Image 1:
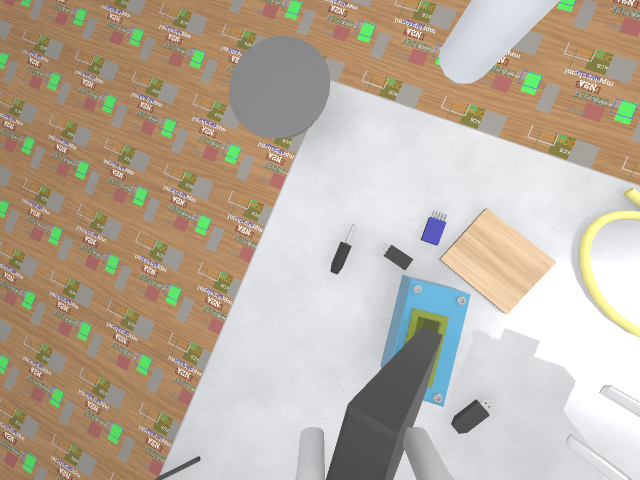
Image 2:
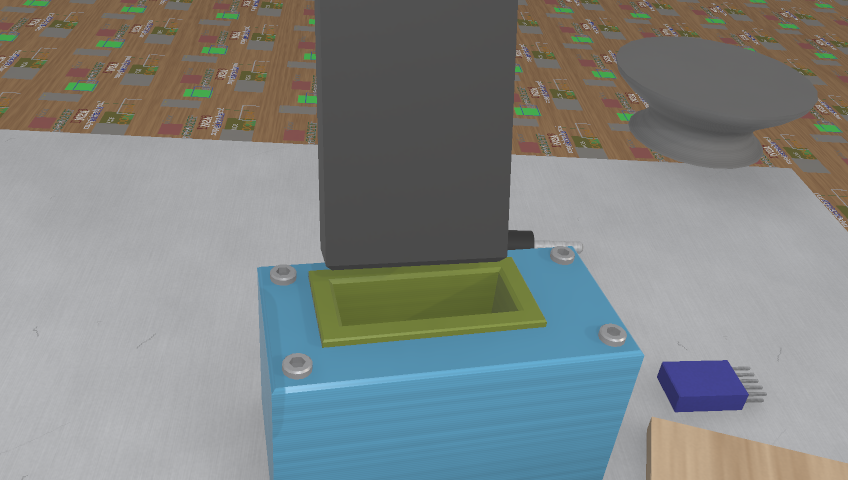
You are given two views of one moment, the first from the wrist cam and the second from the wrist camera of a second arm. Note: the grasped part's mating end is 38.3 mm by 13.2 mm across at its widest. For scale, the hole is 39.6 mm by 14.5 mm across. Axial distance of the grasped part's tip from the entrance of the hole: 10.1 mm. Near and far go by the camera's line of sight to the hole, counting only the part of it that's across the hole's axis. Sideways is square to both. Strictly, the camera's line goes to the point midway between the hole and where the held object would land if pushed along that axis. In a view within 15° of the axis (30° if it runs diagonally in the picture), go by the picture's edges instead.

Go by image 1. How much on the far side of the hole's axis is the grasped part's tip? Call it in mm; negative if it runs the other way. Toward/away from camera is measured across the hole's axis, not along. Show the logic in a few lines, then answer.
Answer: Image 1: tip at (424, 358), hole at (422, 347)
Image 2: tip at (412, 258), hole at (425, 294)
Let g be the gap along the axis, d the offset away from image 1's camera, and s the offset to the right in image 1
s ≈ -2.9 mm
In image 1 it looks 5.9 mm out along the axis: 0.35 g + 0.94 d + 0.02 s = 5.9
In image 2 it looks 7.4 mm out along the axis: 0.78 g - 0.55 d - 0.28 s = 7.4
Solving: g = 10.2 mm, d = 2.5 mm
Final answer: +2.5
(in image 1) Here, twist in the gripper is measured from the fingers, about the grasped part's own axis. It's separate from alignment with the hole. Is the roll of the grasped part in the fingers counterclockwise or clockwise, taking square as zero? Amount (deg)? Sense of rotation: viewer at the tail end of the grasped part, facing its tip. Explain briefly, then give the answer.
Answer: Across its tip, its midline runs from (416, 355) to (432, 362)
Square in the fingers, that would run from (415, 357) to (432, 359)
So it's rolled about 18° clockwise
Final answer: Clockwise, 18 deg
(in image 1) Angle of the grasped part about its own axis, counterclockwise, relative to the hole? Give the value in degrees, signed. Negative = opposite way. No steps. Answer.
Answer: -3
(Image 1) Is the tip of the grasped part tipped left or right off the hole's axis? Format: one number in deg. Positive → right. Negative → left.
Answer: +14
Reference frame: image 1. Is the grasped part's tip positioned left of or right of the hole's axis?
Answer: Left
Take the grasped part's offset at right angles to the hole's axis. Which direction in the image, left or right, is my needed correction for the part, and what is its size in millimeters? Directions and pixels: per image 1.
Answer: Right, 2.9 mm
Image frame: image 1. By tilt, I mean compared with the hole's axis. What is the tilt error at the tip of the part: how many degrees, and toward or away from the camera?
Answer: 14° away from the camera
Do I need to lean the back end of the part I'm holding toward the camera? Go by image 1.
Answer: No.
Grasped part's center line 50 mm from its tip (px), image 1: (410, 382)
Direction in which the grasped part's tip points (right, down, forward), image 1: [0.46, 0.12, 0.88]
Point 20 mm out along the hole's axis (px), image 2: (434, 220)
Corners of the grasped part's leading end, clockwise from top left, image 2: (327, 255), (485, 248), (499, 261), (332, 270)
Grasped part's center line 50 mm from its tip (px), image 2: (414, 17)
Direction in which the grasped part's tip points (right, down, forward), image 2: [-0.01, 0.96, 0.27]
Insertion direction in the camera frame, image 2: [-0.09, 0.82, 0.57]
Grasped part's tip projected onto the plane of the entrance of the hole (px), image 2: (408, 295)
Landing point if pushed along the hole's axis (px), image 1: (420, 353)
